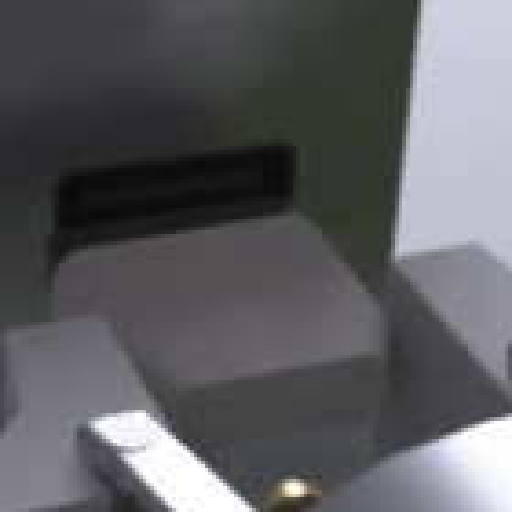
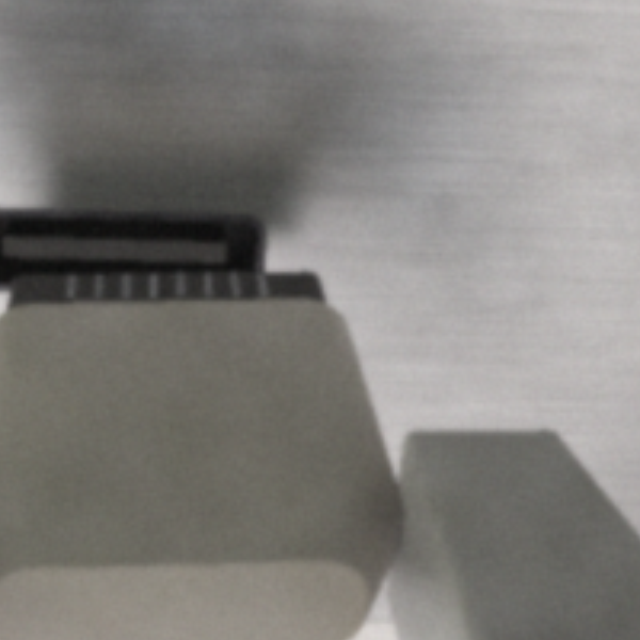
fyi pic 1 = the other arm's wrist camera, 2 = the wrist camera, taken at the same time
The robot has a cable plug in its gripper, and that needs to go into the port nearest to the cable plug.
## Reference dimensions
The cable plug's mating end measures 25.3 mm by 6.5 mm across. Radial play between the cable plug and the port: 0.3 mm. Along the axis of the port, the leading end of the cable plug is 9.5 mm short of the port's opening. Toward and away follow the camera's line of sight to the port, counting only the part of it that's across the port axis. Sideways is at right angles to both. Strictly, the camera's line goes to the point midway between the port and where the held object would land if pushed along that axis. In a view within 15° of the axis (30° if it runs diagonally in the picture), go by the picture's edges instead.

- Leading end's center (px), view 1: (164, 240)
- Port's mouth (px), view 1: (176, 192)
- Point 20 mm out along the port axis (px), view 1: (244, 283)
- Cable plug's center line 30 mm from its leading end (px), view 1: (266, 388)
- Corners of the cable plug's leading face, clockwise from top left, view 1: (44, 232), (279, 193), (278, 248), (47, 288)
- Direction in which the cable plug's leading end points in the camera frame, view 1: [-0.29, -0.52, 0.80]
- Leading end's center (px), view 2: (167, 305)
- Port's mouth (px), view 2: (114, 253)
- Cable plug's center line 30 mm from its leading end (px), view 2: (176, 574)
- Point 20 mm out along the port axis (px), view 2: (102, 375)
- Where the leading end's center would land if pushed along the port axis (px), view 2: (167, 254)
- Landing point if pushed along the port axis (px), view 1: (134, 198)
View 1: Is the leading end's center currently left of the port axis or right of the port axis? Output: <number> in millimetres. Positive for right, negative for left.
-4.0
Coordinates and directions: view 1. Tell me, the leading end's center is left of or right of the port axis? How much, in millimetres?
Left, 4.0 mm
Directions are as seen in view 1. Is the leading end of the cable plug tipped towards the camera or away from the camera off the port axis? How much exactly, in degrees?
Away, 2°
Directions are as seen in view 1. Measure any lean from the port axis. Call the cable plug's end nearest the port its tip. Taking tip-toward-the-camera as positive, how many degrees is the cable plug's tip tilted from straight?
-2 degrees
